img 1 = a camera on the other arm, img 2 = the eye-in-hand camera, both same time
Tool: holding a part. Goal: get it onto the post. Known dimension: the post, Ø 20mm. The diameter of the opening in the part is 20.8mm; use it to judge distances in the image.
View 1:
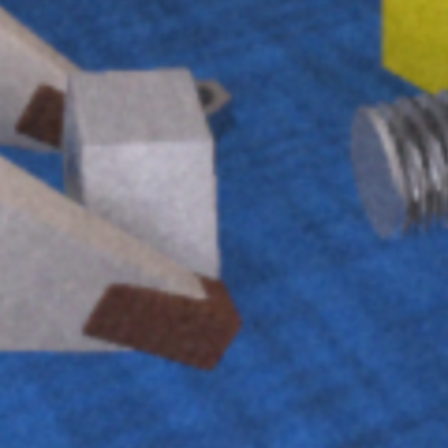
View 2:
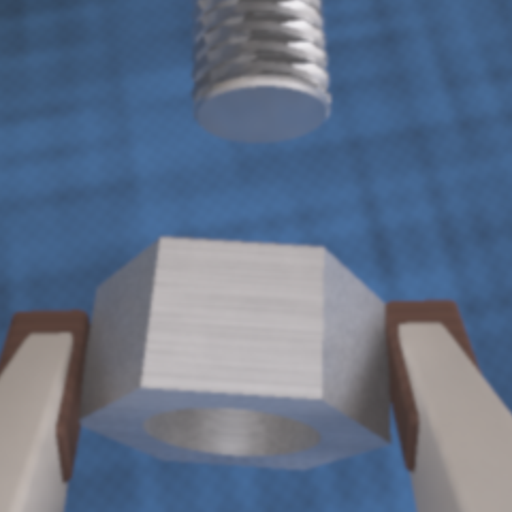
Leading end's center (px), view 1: (196, 203)
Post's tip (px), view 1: (372, 174)
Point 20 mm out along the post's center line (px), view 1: (236, 204)
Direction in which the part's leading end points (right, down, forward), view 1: [0.91, -0.04, 0.42]
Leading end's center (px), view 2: (241, 294)
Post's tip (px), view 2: (261, 116)
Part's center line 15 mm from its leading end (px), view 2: (233, 415)
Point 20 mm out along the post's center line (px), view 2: (267, 255)
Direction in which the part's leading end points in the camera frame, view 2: [0.06, -0.81, 0.58]
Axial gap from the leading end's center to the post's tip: 25 mm
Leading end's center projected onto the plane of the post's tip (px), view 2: (237, 119)
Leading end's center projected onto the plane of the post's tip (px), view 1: (363, 167)

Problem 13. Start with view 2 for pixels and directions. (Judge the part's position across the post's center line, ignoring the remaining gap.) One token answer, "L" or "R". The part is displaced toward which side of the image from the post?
L

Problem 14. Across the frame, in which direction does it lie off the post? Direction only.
left

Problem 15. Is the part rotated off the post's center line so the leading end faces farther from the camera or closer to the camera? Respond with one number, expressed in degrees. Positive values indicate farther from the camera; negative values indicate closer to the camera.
+7

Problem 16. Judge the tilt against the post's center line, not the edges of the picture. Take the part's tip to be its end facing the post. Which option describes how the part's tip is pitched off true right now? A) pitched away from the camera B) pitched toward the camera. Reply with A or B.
A

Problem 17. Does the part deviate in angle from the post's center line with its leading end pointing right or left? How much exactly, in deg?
Right, 5°

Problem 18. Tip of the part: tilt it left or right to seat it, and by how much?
Left by 5°

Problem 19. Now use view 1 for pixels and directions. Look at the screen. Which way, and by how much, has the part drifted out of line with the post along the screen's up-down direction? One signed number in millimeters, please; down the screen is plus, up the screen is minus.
-1 mm

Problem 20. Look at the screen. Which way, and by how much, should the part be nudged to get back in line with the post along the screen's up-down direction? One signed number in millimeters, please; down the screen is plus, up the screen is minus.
+1 mm
